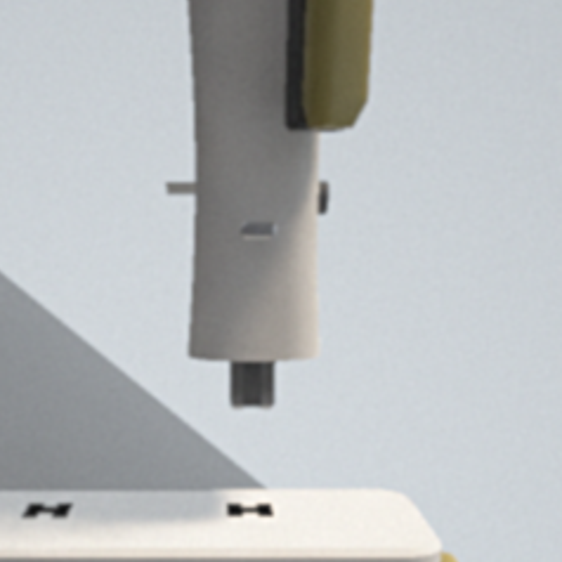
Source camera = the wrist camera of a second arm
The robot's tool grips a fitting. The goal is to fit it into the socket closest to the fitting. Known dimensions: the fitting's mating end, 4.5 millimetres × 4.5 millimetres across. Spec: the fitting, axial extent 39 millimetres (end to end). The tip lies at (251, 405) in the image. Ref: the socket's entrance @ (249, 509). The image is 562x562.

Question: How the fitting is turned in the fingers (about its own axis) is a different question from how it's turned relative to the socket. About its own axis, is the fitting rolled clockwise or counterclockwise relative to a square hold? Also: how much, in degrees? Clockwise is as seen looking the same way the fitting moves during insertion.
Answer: 24 degrees clockwise
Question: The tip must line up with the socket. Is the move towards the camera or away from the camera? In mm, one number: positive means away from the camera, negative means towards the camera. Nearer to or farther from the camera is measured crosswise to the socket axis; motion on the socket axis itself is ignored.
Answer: 0.0
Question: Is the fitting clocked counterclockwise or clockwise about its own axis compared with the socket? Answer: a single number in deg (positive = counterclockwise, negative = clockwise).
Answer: 0
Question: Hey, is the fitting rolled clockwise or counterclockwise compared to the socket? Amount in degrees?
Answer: 0 degrees
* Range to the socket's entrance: 9.8 cm
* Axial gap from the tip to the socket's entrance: 11.5 mm
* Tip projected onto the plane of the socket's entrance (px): (249, 509)
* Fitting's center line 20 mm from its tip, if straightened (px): (254, 200)
